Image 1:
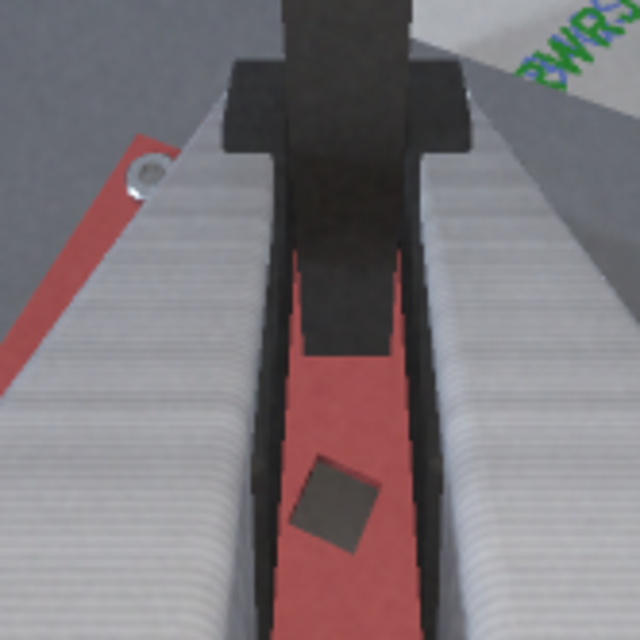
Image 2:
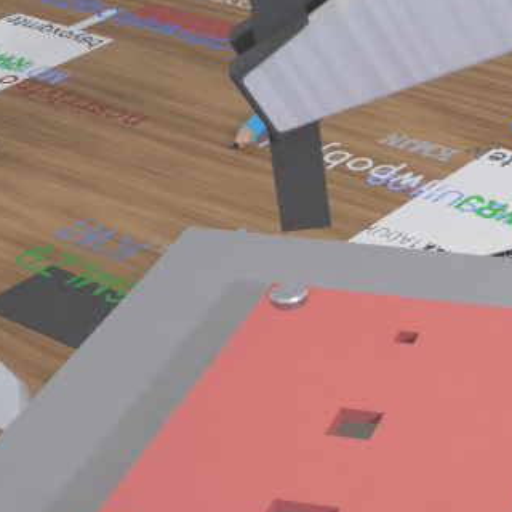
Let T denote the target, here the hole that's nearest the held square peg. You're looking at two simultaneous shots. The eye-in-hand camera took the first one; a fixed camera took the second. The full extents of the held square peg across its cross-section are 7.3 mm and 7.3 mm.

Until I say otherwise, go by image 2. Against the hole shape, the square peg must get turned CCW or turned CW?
CW
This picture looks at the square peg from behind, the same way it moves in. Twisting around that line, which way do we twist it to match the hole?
Clockwise.
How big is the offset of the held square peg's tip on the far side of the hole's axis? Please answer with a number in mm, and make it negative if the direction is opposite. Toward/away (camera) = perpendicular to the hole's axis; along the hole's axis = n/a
1.3
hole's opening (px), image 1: [335, 502]
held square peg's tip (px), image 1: [346, 315]
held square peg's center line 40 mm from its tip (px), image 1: [346, 38]
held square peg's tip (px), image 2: [305, 218]
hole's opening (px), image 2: [354, 423]
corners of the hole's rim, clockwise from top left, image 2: [340, 407], [384, 412], [369, 440], [324, 434]
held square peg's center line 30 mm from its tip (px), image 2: [280, 26]
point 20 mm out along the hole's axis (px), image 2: [342, 318]
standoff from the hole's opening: 37.2 mm
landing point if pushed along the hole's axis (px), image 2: [332, 422]
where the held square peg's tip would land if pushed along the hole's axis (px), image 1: [346, 466]
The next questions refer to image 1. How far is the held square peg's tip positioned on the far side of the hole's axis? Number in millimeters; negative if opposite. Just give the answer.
3.6
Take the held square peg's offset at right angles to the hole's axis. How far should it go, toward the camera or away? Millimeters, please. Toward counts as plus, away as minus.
+3.6 mm
